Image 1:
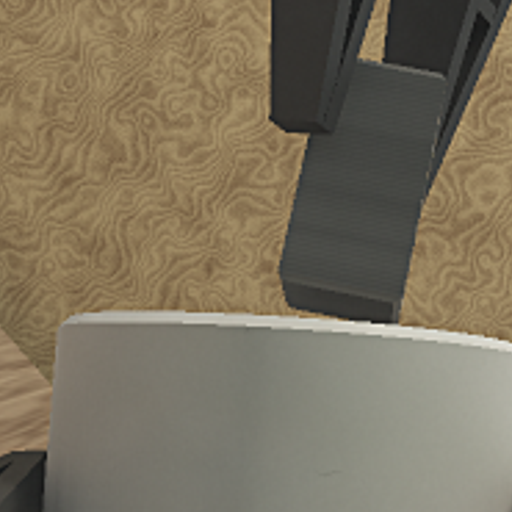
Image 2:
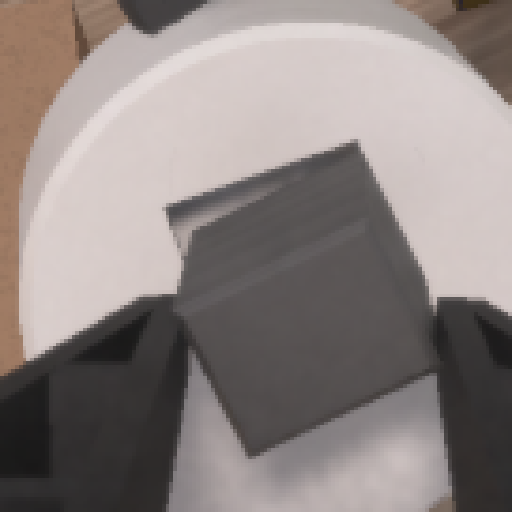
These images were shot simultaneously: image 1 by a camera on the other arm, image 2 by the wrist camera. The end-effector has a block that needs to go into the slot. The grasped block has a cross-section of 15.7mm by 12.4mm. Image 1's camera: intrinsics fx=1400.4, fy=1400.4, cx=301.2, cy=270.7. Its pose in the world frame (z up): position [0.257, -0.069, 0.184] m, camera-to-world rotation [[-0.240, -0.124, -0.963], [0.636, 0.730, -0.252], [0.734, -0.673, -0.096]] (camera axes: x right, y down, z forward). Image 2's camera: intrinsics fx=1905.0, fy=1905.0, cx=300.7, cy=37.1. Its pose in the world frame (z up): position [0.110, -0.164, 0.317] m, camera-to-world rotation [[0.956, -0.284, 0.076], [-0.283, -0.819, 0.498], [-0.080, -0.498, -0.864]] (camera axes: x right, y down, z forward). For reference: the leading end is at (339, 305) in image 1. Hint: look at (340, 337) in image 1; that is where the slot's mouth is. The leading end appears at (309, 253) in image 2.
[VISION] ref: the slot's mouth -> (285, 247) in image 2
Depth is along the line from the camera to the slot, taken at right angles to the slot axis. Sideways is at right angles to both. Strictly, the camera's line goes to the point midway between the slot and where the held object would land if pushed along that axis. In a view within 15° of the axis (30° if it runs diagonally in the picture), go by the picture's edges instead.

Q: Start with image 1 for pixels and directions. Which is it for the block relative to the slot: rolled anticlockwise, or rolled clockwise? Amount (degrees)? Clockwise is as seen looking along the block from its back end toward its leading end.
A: anticlockwise, 8.5°

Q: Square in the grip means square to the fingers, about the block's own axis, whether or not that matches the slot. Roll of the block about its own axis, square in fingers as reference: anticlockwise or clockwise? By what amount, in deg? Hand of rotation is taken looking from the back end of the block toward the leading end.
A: anticlockwise, 26.7°

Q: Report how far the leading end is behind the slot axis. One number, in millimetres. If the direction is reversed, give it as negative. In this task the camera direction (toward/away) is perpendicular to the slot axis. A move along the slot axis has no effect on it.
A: -1.6

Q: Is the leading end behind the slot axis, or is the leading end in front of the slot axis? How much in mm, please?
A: in front, 1.6 mm

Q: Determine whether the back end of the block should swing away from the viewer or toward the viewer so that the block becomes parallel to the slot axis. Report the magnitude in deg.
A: toward, 5.6°

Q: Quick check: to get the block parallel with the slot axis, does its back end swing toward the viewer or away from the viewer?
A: toward

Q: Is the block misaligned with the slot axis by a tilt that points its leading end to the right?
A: no

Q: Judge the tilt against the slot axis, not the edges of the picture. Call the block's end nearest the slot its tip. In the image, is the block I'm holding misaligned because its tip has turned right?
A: No
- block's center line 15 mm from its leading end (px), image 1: (369, 167)
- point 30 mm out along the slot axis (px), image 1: (358, 54)
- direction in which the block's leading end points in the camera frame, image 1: [-0.21, 0.96, -0.20]
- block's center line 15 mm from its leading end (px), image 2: (308, 305)
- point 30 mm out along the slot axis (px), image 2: (344, 392)
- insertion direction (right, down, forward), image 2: [-0.15, -0.23, 0.96]
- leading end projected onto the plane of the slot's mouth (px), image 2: (304, 241)
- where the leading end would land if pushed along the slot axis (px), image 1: (337, 335)

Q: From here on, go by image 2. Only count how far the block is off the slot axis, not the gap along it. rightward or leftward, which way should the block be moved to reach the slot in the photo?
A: leftward
